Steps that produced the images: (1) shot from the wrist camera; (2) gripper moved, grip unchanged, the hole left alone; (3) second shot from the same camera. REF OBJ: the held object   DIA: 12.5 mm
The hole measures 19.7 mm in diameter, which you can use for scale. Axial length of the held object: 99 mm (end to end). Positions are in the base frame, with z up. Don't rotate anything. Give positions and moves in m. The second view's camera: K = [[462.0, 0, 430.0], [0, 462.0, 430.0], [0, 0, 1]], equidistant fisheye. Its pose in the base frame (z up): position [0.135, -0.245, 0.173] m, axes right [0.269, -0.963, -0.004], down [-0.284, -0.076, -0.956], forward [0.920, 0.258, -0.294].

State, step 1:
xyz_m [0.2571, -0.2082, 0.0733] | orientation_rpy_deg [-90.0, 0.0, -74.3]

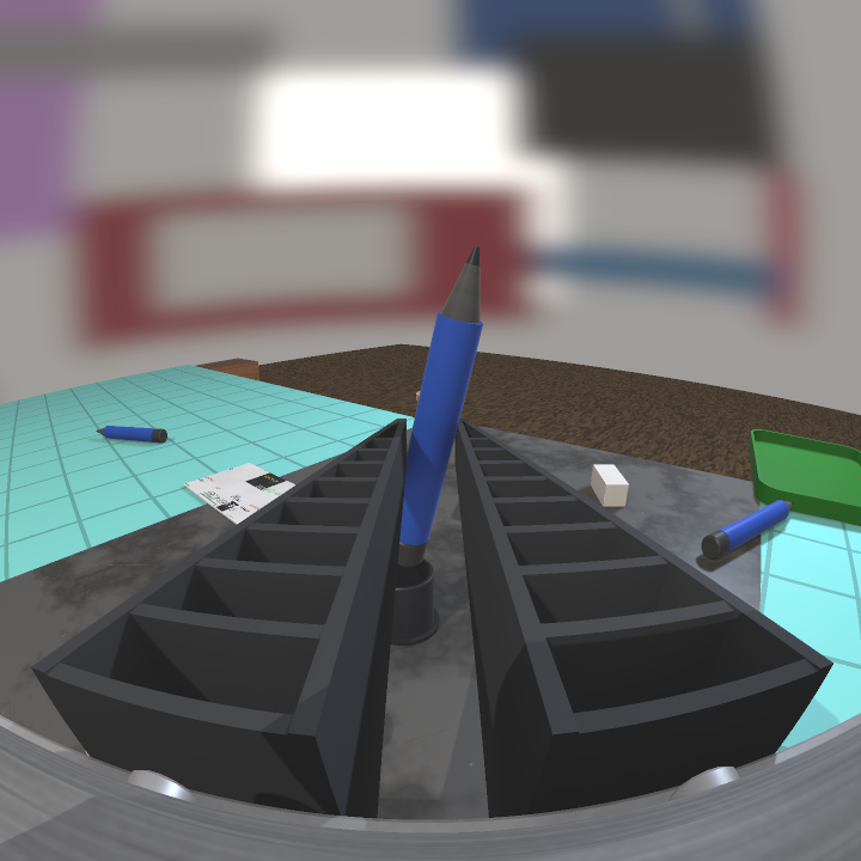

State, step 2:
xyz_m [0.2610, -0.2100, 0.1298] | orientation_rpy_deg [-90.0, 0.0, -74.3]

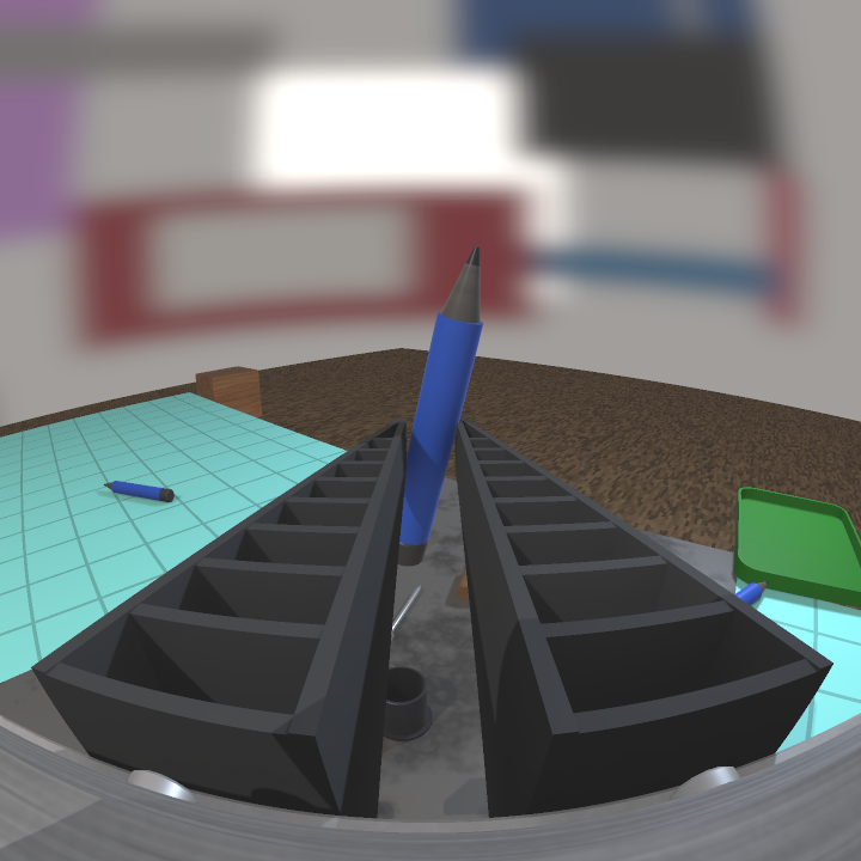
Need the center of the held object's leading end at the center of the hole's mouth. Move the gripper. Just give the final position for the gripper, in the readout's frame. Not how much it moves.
[0.2603, -0.2060, 0.0649]

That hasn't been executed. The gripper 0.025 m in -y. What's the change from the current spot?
[0.0000, -0.0250, 0.0000]
